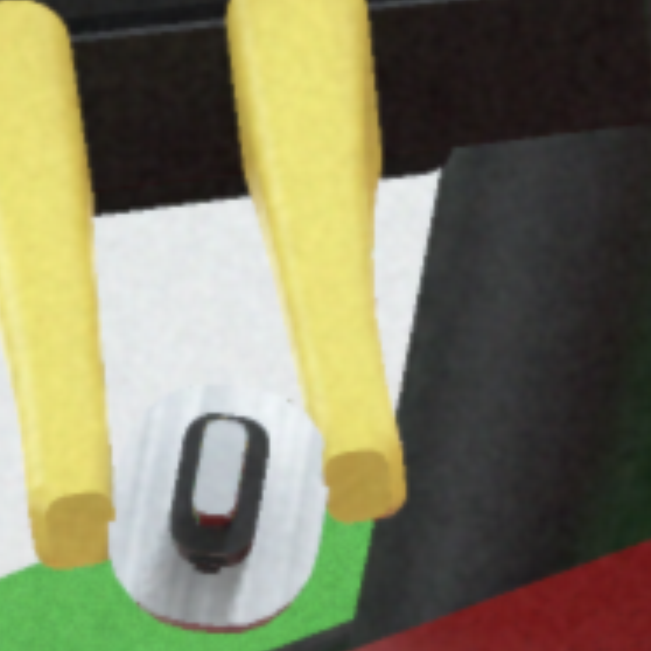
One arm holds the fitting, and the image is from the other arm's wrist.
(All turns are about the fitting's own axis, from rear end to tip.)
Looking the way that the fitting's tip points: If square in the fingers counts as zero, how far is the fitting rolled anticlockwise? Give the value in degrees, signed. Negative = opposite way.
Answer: 17

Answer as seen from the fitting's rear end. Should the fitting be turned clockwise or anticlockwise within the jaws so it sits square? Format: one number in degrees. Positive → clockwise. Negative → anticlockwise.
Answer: 17

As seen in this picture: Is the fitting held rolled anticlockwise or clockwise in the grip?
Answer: clockwise
